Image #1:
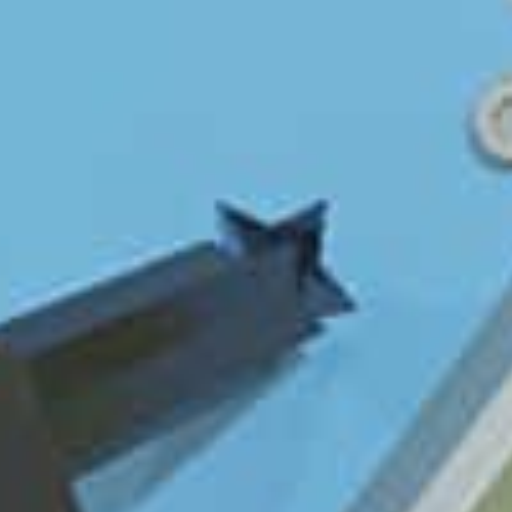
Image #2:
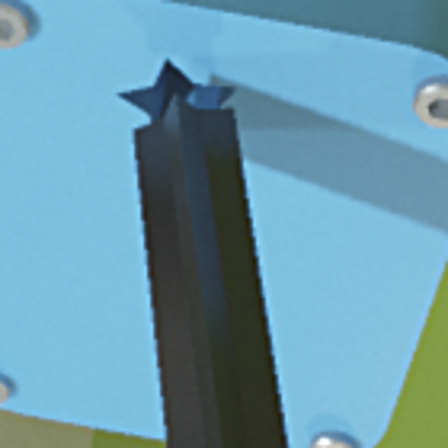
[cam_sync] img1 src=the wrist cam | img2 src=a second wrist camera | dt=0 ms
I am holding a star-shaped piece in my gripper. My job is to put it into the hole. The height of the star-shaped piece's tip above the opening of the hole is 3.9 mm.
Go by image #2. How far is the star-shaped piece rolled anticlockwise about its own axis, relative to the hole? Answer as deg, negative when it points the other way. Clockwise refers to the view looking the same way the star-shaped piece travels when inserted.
0

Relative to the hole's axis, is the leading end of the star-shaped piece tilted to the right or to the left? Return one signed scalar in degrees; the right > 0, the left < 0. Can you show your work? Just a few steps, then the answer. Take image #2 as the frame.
Leading end at [186, 127]
30 mm back along its center line: [220, 383]
If it were straight, that would be at [136, 379]
The difference has a component of 83.8 px to the right
At about 11.91 px/mm, that's 83.8 / 11.91 = 7.0 mm
Its rear end leans asin(7.0 / 30) = 13° that way, so its leading end points to the left
Answer: -13

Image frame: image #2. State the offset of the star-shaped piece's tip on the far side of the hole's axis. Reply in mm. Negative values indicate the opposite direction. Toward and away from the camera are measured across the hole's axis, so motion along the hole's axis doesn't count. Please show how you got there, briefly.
Image #2: leading end at [186, 127], hole at [180, 105]
Image #1: leading end at [257, 303], hole at [270, 279]
Let g be the gap along the axis, d the offset away from image #2's camera, and s the offset to the right in image #2
s ≈ 1.0 mm
In image #2 it looks 1.9 mm out along the axis: 0.71 g + 0.7 d = 1.9
In image #1 it looks 1.5 mm across the axis (down is positive): -0.59 d + 0.8 s = 1.5
Solving: g = 3.8 mm, d = -1.2 mm
Answer: -1.2

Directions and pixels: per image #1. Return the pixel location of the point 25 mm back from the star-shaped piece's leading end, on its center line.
[69, 391]

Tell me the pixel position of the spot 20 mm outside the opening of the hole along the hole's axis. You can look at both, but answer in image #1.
[166, 276]

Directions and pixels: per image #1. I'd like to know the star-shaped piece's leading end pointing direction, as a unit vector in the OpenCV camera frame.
[0.55, -0.07, 0.83]

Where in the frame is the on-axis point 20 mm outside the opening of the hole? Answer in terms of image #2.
[148, 261]

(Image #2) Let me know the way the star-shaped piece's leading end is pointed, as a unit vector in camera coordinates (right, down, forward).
[-0.12, -0.74, 0.66]

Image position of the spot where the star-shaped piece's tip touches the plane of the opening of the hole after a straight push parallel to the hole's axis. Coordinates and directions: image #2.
[191, 98]

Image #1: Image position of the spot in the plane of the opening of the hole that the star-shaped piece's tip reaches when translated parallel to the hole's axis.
[276, 303]

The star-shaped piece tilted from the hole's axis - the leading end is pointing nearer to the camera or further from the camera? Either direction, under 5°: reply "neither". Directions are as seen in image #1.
nearer

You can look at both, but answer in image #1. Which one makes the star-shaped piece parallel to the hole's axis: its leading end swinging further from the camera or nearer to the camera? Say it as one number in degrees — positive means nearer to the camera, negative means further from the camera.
-7
